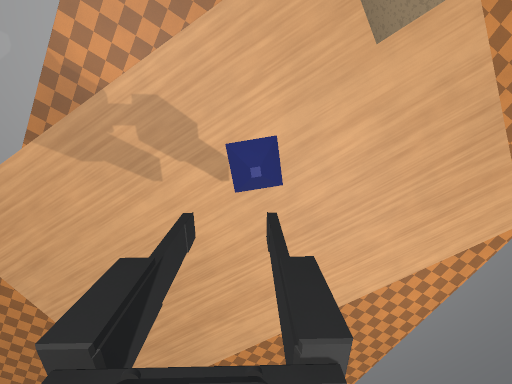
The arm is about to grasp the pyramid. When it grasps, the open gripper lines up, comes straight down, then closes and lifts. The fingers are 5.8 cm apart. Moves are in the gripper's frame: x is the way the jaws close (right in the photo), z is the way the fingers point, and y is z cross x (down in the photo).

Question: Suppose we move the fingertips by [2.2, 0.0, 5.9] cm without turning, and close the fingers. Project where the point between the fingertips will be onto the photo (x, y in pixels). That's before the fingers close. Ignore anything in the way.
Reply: [255, 199]

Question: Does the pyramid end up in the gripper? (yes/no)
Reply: no

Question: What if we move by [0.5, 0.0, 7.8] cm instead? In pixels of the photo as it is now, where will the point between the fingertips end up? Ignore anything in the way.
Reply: [240, 194]

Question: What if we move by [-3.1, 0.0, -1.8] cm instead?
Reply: [185, 236]

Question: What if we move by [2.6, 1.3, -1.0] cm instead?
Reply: [262, 245]

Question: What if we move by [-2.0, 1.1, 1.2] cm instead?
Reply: [209, 230]
